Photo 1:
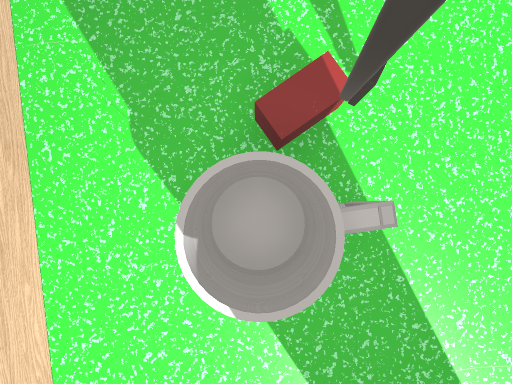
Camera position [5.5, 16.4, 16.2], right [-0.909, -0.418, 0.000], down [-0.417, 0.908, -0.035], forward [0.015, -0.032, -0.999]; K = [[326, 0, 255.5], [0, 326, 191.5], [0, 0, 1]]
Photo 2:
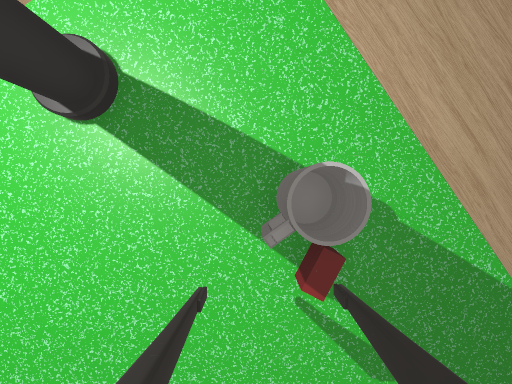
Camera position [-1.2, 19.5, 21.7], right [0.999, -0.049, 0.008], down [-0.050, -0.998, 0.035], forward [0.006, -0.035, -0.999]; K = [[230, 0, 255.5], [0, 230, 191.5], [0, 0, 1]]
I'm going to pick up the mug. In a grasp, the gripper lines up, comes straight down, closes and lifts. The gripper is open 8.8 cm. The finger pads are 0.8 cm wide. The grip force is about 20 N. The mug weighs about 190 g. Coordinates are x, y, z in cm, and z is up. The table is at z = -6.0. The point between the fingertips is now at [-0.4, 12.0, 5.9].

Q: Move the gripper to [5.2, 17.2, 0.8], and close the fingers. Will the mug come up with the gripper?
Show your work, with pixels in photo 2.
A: Open fingertips: [276, 206] and [373, 204]
Their height above the table: 6.8 cm
Way in: clear.
The fingers overlap it by 2.1 cm from their tips.
Width at the pads: 6.8 cm
Once gripped, the pads press on it head-on.
Weight: about 190 g
Center of mass: [308, 203], 1.1 cm horizontally from the middle of where it's gripped
The pads can hold that.
Answer: Yes
